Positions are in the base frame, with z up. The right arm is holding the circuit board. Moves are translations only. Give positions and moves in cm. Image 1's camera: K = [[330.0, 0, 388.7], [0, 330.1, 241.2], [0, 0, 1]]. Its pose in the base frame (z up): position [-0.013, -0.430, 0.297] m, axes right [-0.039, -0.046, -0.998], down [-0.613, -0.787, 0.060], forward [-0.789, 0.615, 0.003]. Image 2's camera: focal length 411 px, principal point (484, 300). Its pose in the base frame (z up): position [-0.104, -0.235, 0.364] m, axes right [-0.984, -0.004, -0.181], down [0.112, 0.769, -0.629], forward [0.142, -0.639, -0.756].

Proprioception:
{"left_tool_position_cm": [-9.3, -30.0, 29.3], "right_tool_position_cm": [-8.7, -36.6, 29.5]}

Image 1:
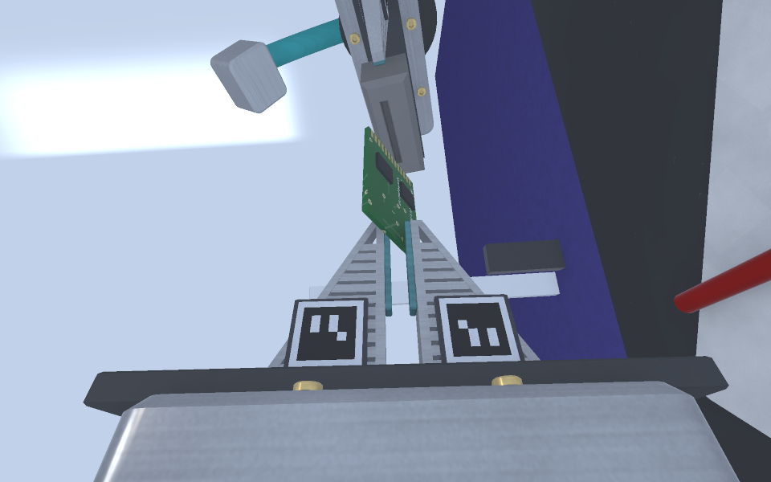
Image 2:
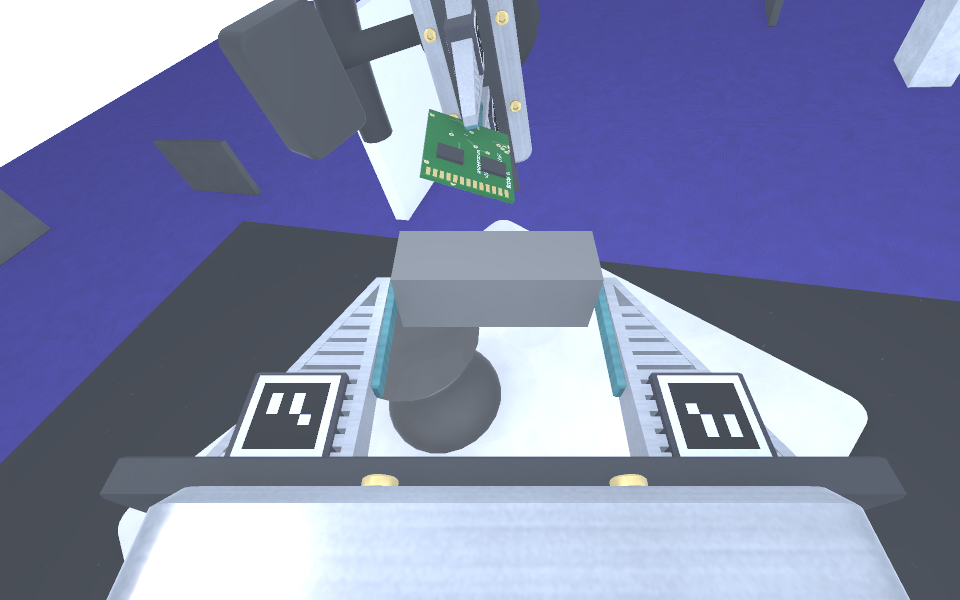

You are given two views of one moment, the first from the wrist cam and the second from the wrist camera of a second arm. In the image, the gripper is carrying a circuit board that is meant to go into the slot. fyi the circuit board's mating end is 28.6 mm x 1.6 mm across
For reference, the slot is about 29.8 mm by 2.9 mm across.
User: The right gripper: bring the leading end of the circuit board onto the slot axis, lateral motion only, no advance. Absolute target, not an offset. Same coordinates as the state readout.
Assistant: [-9.4, -36.6, 29.4]
